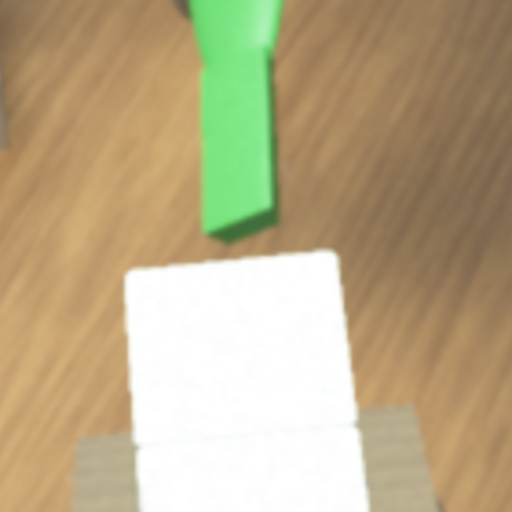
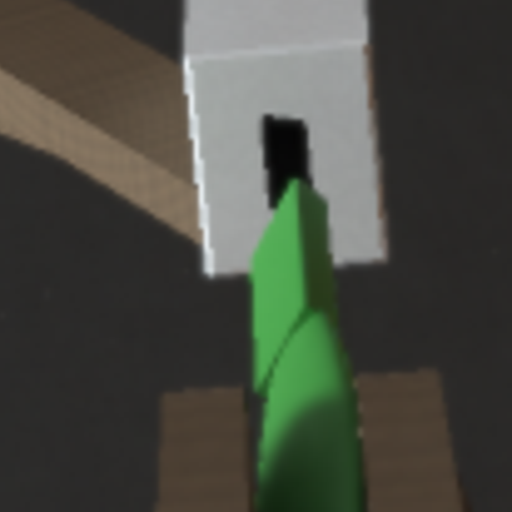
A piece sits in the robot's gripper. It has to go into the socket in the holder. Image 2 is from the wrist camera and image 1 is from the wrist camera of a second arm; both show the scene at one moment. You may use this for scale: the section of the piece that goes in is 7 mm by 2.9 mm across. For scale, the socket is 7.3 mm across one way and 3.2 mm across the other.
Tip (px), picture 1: [244, 228]
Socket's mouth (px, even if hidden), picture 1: [234, 302]
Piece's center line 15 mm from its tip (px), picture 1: [241, 90]
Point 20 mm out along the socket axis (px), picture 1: [216, 111]
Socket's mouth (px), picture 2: [287, 161]
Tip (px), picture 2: [291, 224]
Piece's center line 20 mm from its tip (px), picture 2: [301, 376]
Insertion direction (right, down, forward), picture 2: [-0.03, -0.35, 0.94]
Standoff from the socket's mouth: 7.4 mm
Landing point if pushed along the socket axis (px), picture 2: [289, 180]
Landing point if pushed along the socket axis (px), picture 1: [251, 301]
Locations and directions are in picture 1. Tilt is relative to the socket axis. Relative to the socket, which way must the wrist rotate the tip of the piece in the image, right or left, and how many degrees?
Right, 3.5 degrees
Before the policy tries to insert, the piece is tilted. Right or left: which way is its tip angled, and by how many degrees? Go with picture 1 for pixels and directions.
Left, 3.5 degrees
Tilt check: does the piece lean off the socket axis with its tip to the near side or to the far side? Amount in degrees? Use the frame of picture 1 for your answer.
0.9° to the near side
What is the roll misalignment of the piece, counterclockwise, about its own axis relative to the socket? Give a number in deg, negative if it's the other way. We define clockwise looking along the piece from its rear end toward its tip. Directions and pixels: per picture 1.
-31.0
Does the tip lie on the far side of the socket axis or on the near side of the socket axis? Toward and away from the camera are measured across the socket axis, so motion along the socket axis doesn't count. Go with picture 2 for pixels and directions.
Far side
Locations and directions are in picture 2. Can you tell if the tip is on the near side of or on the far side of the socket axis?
Far side
